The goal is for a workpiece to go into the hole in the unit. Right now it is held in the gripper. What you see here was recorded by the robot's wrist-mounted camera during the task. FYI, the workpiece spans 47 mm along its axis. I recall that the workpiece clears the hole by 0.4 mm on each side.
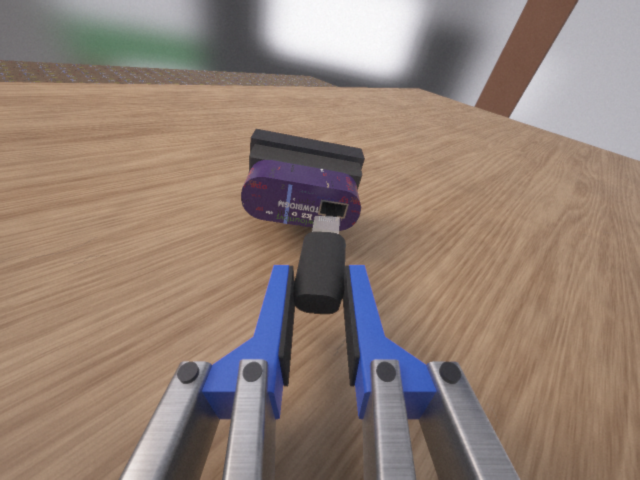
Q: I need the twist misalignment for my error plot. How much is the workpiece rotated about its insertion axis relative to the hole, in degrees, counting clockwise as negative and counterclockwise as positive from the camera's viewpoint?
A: 11°
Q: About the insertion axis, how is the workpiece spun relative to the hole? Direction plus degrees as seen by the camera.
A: CCW 11°
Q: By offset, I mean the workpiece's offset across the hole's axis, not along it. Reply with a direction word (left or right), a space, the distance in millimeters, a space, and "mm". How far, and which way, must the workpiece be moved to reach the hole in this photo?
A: right 3.2 mm
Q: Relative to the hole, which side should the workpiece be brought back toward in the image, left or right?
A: Right
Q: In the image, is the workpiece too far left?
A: Yes
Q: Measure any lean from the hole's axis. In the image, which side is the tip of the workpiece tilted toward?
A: Right
